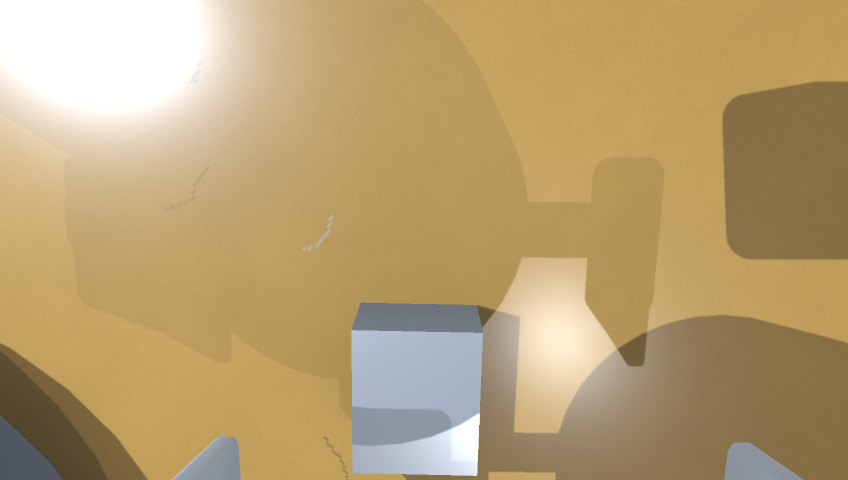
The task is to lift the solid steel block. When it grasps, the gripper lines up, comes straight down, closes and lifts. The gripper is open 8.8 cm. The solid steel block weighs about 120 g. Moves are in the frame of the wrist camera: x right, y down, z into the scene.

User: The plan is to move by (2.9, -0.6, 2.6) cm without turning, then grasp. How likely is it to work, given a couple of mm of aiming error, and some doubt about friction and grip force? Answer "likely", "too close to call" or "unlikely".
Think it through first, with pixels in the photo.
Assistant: Open fingertips: (405, 404) and (801, 408)
Their height above the table: 1.0 cm
Way in: a finger hits the solid steel block at (401, 392).
Answer: unlikely
